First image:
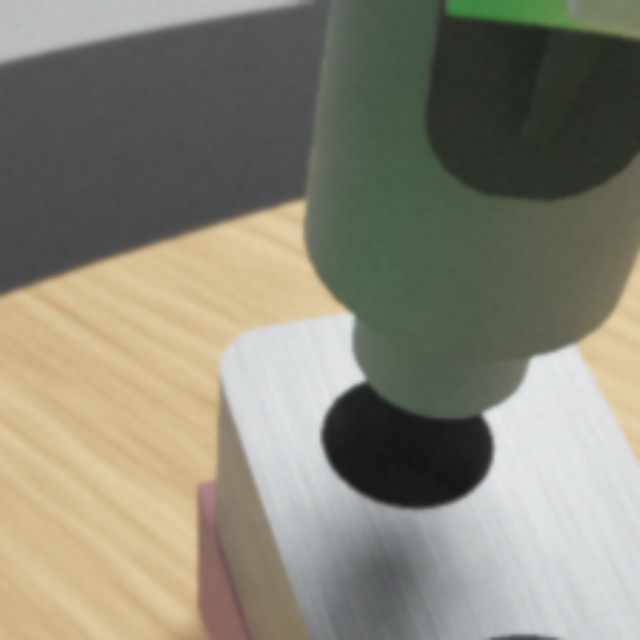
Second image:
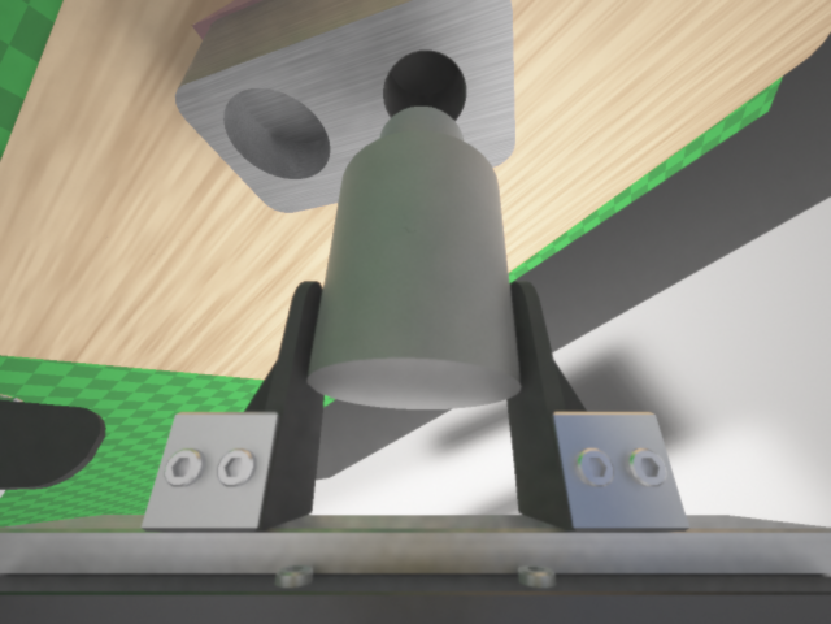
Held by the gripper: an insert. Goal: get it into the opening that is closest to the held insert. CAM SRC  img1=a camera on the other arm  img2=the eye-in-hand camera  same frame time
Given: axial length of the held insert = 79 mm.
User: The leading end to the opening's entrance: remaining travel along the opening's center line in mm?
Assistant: 23.0 mm

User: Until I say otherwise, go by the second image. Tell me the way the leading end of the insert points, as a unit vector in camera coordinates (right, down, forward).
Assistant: [0.03, -0.90, 0.44]

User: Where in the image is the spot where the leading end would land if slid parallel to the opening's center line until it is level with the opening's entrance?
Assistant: (420, 101)

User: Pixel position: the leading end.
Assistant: (421, 145)

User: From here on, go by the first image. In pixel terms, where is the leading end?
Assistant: (439, 352)

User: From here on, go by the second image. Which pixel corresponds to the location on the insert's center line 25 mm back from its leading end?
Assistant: (419, 204)

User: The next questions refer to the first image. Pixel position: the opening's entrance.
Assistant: (408, 439)

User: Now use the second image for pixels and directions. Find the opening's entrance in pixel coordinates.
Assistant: (424, 97)

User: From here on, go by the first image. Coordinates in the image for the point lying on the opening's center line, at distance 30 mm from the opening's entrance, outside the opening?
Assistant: (436, 313)

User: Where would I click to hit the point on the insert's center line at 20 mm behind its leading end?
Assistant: (462, 260)

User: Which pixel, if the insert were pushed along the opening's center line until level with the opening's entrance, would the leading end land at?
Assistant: (418, 446)

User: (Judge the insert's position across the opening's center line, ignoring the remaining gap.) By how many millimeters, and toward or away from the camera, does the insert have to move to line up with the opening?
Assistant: 1.0 mm away from the camera.

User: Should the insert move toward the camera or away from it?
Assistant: away

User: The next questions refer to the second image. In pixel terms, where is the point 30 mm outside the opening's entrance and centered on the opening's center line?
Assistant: (426, 156)

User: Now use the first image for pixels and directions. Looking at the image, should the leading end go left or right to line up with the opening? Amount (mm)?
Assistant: left, 1.8 mm

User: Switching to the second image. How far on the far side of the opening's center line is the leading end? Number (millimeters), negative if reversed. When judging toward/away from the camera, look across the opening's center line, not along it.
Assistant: +1.5

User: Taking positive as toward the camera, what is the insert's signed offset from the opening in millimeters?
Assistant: -1.5 mm
